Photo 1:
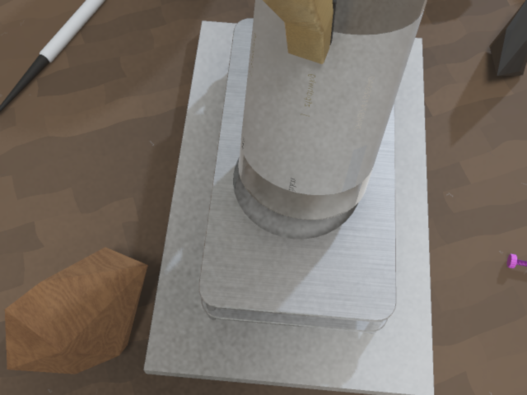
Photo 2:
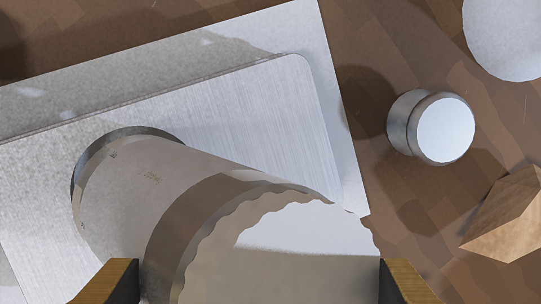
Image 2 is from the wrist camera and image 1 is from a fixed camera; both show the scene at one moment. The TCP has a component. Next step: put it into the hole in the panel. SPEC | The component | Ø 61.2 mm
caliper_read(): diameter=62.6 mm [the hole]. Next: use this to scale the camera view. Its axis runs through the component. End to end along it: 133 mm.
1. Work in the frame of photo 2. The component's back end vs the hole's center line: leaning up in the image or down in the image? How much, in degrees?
up, 1.2°
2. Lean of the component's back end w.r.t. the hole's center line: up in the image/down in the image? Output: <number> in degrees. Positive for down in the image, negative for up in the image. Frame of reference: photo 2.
-1.2
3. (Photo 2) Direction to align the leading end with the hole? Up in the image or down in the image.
up
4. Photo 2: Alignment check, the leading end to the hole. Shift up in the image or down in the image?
up
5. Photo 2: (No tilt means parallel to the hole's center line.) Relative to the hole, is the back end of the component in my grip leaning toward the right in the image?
Yes
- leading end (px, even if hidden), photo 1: (302, 173)
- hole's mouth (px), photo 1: (297, 179)
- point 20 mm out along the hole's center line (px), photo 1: (300, 158)
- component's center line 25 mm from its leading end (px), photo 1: (310, 133)
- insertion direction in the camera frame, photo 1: [-0.02, 0.45, 0.89]
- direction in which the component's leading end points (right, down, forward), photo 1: [-0.10, 0.67, 0.73]
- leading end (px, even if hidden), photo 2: (139, 198)
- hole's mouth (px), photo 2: (139, 189)
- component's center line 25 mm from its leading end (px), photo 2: (157, 211)
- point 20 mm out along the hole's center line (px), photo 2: (140, 201)
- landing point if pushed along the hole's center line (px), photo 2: (138, 194)
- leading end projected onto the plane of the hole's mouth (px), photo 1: (301, 181)
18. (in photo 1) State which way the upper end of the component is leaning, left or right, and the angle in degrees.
Right, 2.3 degrees
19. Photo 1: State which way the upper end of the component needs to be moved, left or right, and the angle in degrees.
Left, 2.3 degrees
